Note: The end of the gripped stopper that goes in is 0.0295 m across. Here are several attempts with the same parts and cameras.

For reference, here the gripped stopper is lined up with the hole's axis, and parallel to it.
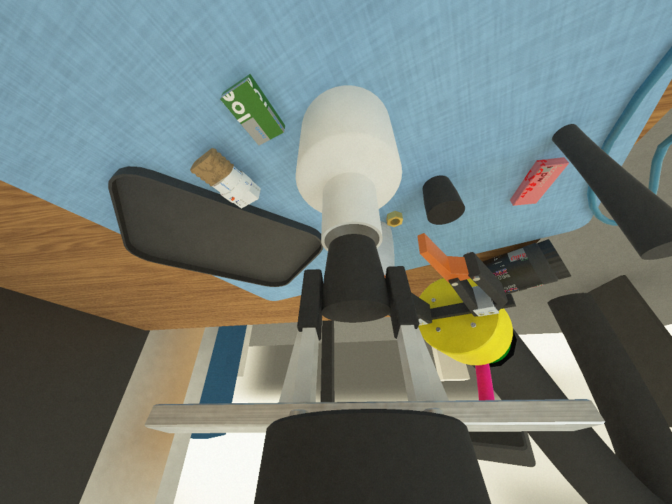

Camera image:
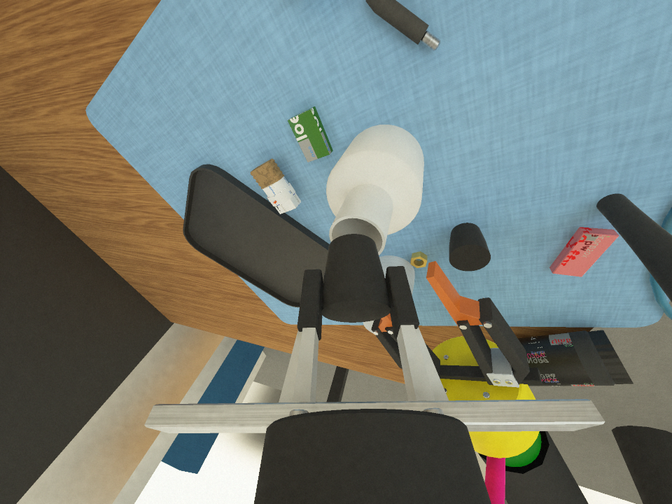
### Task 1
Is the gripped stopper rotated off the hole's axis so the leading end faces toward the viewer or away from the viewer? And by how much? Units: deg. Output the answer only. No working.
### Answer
Toward, 10.2°
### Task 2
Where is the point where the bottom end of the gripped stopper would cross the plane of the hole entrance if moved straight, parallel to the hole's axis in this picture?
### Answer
(357, 234)
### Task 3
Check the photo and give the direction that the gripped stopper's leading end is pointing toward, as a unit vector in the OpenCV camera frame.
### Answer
[-0.01, -0.84, 0.54]

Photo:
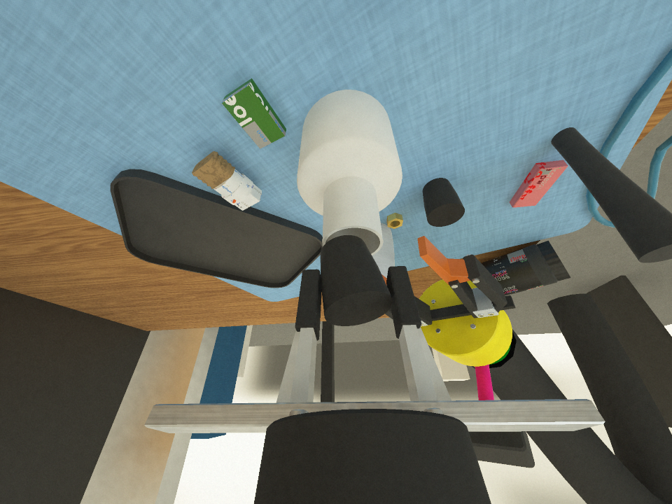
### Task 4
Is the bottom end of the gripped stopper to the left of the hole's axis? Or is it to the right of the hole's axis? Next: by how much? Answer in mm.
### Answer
Left, 5.3 mm
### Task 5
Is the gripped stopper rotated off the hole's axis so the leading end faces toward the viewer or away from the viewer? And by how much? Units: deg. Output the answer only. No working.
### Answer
Away, 7.7°
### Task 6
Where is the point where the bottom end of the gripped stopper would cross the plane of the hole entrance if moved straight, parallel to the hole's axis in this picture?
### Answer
(343, 245)
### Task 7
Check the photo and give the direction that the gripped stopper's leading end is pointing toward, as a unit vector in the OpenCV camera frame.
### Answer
[-0.18, -0.74, 0.65]

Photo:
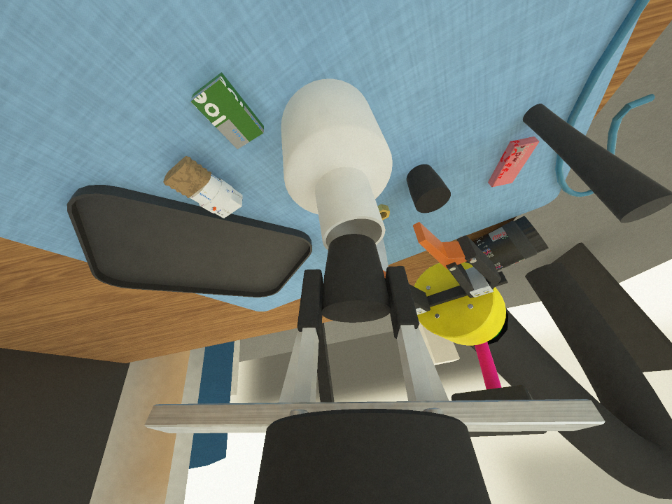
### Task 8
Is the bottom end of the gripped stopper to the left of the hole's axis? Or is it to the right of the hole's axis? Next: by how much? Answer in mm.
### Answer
Left, 2.3 mm
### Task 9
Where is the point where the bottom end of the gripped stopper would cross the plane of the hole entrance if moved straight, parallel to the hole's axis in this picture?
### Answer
(351, 243)
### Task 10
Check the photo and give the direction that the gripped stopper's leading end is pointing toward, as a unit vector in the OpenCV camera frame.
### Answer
[-0.01, -0.84, 0.54]

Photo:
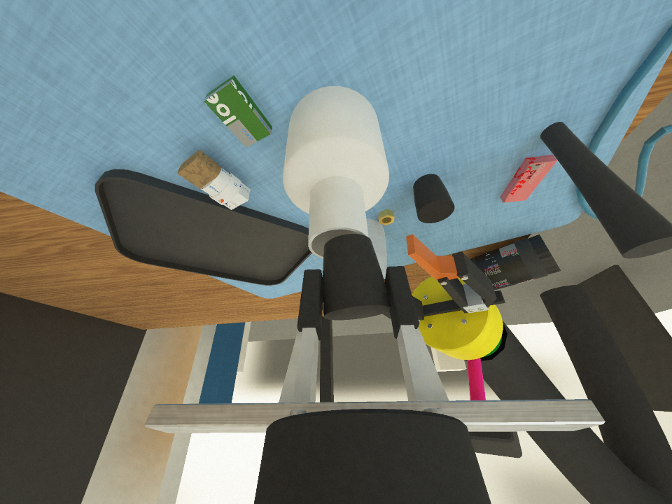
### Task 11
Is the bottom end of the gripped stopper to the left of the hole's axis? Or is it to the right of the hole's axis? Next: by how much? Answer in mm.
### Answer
Right, 4.8 mm
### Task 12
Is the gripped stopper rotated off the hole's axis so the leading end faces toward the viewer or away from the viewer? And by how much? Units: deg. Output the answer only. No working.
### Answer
Toward, 5.9°
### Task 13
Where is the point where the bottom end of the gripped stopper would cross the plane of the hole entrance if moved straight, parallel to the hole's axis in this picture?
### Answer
(347, 241)
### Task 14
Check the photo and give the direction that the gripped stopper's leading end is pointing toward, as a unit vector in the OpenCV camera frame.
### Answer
[-0.11, -0.90, 0.43]
